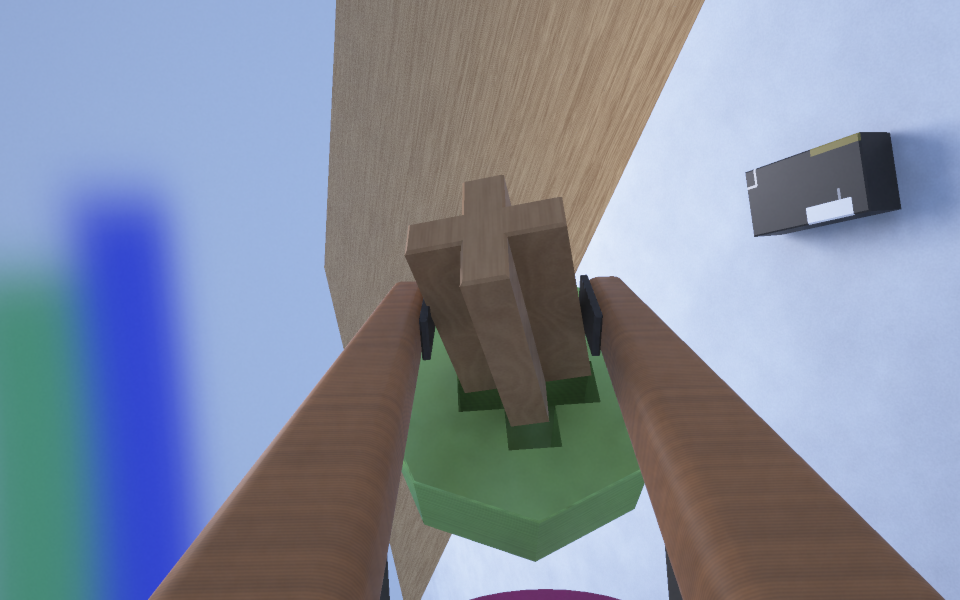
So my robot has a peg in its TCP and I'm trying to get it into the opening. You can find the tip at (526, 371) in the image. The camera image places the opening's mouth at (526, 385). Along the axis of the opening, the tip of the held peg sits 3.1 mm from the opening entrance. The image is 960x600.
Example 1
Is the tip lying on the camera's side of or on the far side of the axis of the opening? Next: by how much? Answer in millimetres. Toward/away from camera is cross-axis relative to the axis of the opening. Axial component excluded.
Far side, 2 mm
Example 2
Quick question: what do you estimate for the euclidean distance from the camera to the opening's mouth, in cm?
14.3 cm
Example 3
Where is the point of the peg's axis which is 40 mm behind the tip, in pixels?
(490, 247)
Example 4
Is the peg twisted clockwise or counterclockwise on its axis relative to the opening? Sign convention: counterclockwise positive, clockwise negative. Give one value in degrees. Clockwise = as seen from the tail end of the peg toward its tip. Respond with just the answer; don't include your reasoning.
-3
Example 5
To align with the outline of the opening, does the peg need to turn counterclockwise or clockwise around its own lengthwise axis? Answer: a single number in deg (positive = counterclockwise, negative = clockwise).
3
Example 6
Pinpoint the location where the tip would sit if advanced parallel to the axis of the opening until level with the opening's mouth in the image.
(526, 378)
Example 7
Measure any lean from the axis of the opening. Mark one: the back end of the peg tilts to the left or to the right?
left
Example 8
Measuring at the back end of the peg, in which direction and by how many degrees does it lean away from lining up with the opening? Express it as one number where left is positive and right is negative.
+12°
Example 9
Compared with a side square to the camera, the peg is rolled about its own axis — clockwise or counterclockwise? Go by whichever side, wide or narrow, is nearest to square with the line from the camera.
Clockwise
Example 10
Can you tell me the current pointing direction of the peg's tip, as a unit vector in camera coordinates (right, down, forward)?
[0.22, 0.67, 0.70]
